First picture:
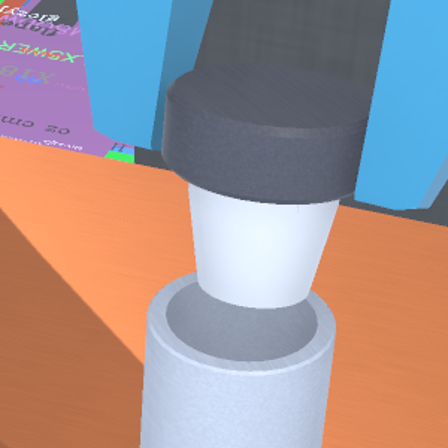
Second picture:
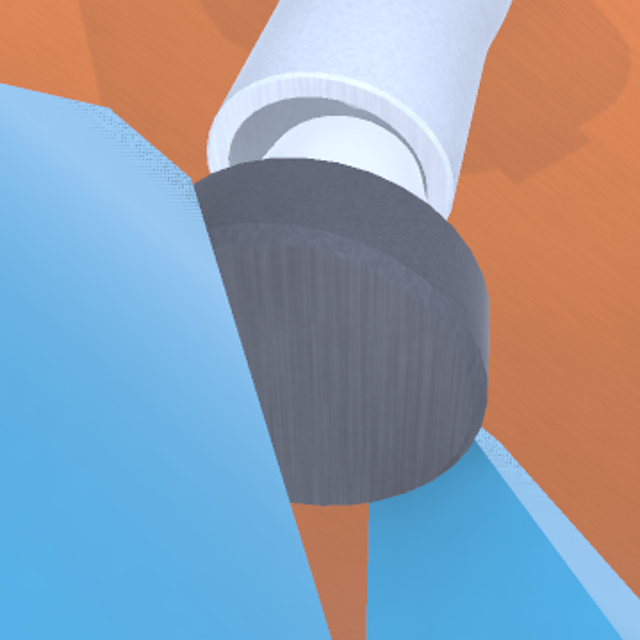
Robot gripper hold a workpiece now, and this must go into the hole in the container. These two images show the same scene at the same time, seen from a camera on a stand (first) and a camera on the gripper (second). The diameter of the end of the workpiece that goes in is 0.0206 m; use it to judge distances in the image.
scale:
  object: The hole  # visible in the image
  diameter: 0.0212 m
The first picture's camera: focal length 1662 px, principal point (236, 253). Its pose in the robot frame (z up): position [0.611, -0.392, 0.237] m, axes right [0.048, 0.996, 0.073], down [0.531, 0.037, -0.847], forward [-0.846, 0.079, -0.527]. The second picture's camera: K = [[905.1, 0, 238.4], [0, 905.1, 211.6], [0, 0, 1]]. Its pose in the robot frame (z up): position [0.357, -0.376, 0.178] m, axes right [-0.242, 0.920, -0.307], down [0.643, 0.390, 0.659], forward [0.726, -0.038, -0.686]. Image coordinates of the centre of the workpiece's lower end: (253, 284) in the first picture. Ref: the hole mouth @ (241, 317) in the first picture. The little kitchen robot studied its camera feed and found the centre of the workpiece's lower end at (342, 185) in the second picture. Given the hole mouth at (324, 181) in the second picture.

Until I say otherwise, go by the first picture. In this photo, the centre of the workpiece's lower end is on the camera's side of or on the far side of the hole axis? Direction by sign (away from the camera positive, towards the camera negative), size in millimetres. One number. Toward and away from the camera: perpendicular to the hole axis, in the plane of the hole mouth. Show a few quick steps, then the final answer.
The first picture: leading end at (253, 284), hole at (241, 317)
The second picture: leading end at (342, 185), hole at (324, 181)
Let g be the gap along the axis, d the offset away from the first picture's camera, and s the offset to the right in the first picture
s ≈ 1.2 mm
In the first picture it looks 4.7 mm out along the axis: 0.83 g + 0.56 d = 4.7
In the second picture it looks -0.2 mm out along the axis: 0.68 g - 0.73 d + 0.11 s = -0.2
Solving: g = 3.3 mm, d = 3.5 mm
Answer: +3.5
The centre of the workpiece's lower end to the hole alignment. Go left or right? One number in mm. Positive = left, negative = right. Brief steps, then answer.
Leading end at (253, 284), hole at (241, 317)
Gap along the axis ≈ 3.3 mm
Pushed straight in, it lands at (251, 303)
Its miss has a component of 8.6 px right
Scale that way ≈ 7.15 px/mm
Offset = 8.6 / 7.15 = 1.2 mm
Answer: +1.2
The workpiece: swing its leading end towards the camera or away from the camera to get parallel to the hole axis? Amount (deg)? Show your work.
If it were straight, the workpiece would be seen about 57° from end-on
It's seen about 66° from end-on
Its back end leans 66 - 57 = 9° away from the camera, so its leading end points towards the camera
Answer: Away, 9°
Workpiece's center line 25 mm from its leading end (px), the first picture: (272, 114)
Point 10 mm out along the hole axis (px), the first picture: (247, 256)
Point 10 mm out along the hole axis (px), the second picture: (299, 246)
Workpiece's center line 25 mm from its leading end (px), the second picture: (294, 361)
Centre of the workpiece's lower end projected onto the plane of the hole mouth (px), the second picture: (349, 164)
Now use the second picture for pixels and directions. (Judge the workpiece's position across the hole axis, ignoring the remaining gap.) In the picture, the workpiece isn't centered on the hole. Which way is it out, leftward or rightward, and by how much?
Rightward, 1.8 mm
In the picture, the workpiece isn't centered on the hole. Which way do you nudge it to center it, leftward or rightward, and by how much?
Leftward, 1.8 mm
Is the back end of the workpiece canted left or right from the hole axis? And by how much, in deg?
Right, 2°
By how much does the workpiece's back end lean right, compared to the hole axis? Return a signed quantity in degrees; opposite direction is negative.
+2
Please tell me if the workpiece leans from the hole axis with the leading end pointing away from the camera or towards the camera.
Away
